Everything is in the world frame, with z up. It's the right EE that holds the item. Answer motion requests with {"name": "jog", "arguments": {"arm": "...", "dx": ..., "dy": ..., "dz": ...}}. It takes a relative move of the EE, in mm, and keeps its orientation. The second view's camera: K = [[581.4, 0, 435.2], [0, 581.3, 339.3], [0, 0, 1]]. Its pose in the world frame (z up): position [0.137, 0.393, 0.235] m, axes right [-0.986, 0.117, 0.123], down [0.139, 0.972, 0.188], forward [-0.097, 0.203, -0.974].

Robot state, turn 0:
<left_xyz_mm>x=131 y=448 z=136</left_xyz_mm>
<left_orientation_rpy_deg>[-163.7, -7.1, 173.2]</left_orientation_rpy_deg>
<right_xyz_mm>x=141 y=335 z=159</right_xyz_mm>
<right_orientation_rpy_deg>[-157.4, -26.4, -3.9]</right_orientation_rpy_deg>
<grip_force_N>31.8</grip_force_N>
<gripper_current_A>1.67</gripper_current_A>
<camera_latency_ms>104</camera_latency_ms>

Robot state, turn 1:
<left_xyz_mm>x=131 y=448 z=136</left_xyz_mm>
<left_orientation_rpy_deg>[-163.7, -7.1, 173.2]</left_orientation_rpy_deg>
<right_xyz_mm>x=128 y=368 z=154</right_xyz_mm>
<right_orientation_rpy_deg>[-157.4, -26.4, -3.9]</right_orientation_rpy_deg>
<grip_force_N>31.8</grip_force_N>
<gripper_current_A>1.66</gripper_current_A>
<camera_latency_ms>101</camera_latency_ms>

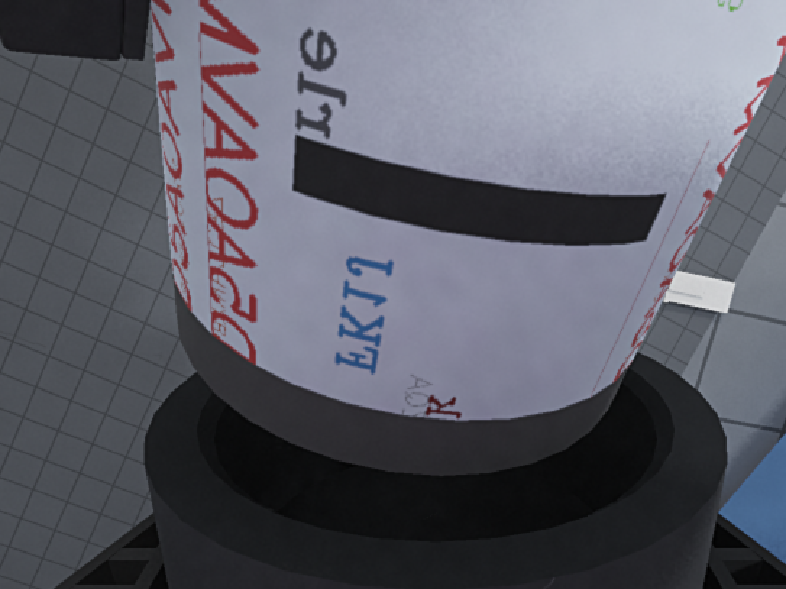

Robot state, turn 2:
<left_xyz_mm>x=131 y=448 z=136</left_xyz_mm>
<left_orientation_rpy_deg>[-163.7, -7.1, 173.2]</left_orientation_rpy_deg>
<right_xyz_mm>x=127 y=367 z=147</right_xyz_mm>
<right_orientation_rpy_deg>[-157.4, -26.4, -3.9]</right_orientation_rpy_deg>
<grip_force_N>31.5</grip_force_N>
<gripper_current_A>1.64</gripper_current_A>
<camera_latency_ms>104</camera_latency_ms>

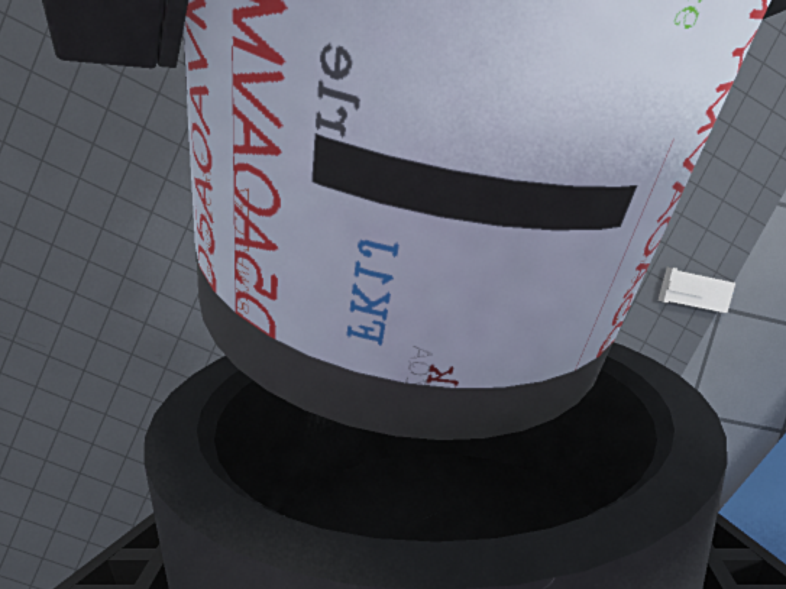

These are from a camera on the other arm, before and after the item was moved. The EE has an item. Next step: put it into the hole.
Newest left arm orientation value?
[-163.7, -7.1, 173.2]
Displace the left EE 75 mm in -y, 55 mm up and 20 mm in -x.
{"name": "jog", "arguments": {"arm": "left", "dx": -20, "dy": -75, "dz": 55}}
